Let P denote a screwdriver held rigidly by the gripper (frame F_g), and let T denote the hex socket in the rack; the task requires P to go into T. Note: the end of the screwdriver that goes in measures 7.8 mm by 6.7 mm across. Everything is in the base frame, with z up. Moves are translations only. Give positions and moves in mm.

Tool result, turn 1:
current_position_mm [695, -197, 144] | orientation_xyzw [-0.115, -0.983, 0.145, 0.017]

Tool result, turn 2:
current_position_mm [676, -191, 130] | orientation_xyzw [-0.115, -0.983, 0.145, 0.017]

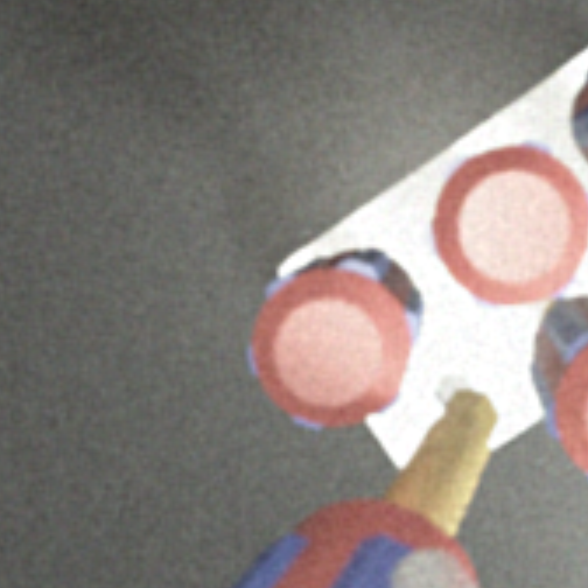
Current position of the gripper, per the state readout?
[676, -191, 130]
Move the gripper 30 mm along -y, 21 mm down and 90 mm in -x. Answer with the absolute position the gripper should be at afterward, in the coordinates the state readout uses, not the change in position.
[586, -221, 109]
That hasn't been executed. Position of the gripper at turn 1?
[695, -197, 144]
